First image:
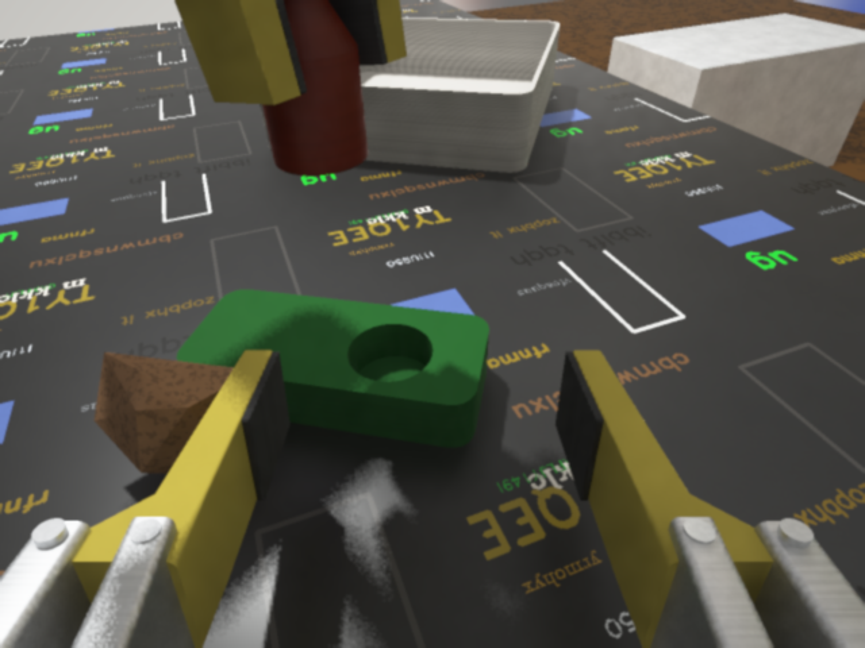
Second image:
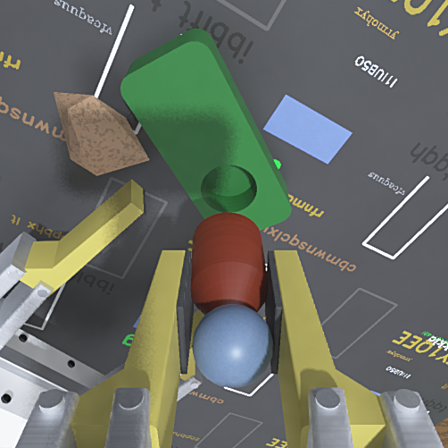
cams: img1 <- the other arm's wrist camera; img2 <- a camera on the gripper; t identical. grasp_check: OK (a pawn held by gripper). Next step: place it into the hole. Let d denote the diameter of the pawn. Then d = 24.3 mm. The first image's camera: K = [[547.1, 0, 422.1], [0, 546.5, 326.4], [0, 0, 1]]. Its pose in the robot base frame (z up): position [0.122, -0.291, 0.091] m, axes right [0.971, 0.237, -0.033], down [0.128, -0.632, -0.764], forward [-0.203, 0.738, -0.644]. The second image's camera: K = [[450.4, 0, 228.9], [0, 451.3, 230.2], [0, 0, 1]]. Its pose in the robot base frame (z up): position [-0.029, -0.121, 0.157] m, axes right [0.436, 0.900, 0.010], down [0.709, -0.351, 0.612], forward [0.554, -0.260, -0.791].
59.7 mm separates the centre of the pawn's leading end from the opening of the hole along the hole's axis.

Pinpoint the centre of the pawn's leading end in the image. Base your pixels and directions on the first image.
(321, 158)
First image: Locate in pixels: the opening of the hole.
(390, 351)
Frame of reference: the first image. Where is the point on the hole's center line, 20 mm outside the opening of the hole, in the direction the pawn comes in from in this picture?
(385, 300)
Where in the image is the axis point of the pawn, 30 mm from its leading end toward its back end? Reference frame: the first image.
(302, 29)
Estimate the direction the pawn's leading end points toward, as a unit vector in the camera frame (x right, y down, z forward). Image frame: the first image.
[0.04, 0.79, 0.62]
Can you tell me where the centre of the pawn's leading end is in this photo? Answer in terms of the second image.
(227, 240)
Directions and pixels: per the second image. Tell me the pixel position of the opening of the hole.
(228, 189)
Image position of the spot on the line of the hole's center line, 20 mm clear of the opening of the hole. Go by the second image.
(229, 214)
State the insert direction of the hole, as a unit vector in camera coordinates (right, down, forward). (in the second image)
[-0.01, -0.61, 0.79]
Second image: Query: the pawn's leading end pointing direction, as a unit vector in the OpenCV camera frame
[-0.04, -0.59, 0.81]
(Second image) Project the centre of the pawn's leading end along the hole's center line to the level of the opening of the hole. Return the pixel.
(226, 157)
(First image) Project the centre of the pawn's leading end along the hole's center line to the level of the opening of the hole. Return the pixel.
(349, 331)
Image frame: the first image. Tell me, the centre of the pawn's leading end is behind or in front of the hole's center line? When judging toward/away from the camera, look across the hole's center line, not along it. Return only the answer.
Behind
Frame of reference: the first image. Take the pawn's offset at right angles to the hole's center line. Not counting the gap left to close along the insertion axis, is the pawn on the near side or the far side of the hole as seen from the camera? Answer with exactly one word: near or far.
far
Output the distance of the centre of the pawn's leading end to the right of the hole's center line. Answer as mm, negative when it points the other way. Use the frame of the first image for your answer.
-12.3
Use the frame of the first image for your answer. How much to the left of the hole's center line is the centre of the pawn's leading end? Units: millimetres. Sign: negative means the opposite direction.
12.3
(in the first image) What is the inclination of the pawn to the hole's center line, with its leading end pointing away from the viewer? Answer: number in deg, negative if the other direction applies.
-2
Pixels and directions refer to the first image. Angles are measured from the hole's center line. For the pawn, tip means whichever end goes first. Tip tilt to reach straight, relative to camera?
2° away from the camera.
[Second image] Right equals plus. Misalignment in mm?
-1.1 mm
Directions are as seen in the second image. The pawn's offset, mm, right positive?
-1.1 mm
